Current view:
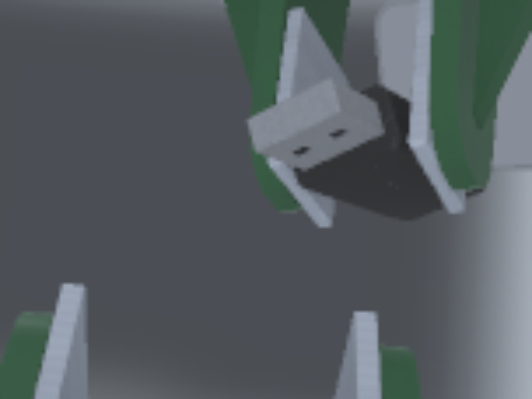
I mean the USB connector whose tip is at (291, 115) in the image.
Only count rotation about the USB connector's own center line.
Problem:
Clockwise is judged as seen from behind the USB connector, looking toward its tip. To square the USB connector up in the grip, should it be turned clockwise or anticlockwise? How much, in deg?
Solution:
14 deg anticlockwise

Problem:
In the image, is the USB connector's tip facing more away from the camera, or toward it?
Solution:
toward

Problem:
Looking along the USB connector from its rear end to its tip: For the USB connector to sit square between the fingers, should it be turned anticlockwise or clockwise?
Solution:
anticlockwise

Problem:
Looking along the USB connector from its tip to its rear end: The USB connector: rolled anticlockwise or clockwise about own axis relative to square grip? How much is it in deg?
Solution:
14 deg anticlockwise
